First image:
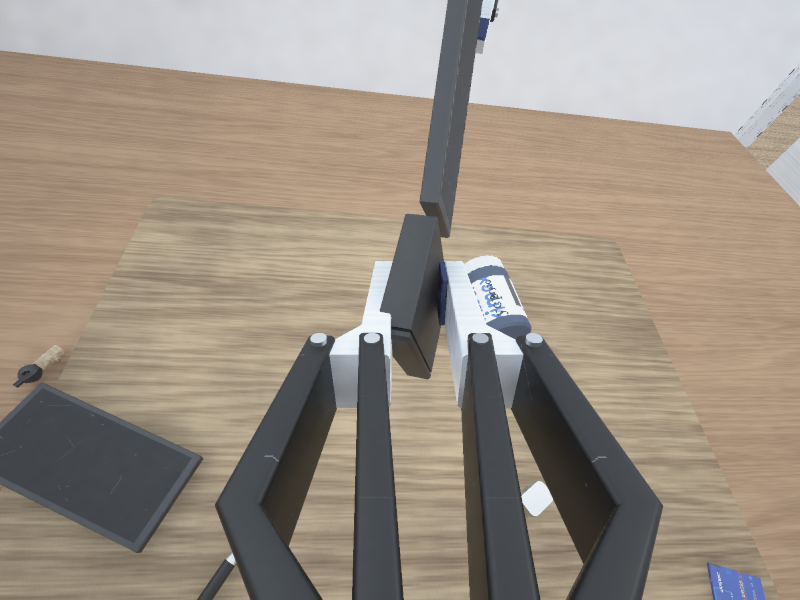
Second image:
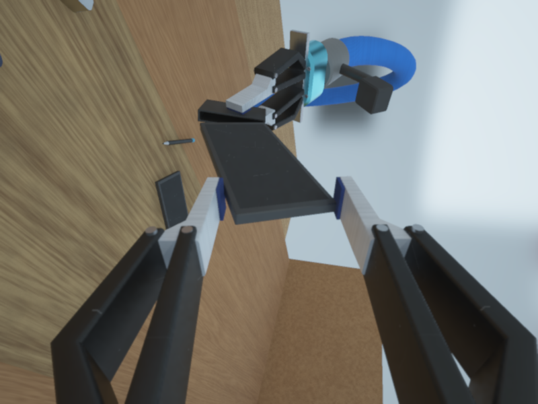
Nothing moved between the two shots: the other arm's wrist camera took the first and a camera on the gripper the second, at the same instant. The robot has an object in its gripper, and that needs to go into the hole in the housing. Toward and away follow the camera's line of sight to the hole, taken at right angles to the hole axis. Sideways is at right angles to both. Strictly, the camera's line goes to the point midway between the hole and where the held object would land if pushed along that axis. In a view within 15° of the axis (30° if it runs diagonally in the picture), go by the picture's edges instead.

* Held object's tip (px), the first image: (436, 223)
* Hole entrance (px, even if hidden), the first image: (430, 258)
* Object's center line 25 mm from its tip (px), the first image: (444, 167)
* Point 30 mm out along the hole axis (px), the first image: (444, 200)
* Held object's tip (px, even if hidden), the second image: (233, 125)
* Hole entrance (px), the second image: (231, 120)
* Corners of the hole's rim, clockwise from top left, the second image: (199, 111), (263, 121), (262, 129), (199, 119)
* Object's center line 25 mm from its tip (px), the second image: (240, 136)
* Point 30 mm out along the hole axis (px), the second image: (227, 130)
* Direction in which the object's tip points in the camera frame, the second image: [-0.33, -0.57, 0.75]
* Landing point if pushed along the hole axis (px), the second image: (235, 121)
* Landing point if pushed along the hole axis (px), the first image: (429, 254)
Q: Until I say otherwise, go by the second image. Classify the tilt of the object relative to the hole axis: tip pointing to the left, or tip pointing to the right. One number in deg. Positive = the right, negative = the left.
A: -19
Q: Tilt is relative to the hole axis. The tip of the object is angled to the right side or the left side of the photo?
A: It is angled to the left side.
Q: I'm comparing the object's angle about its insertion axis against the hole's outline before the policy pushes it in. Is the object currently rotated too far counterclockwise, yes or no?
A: Yes.
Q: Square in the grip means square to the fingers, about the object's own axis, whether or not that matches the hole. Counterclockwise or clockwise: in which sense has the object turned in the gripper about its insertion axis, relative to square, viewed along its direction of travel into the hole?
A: Clockwise
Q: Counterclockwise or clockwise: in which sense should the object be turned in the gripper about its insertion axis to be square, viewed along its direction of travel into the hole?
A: Counterclockwise
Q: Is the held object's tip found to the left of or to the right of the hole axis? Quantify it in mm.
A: 3 mm right
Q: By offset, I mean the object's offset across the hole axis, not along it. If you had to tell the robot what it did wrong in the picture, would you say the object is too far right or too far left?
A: I'd say it's too far right.
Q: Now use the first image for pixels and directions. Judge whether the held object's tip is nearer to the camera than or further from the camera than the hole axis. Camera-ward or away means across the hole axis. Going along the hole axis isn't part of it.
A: Nearer
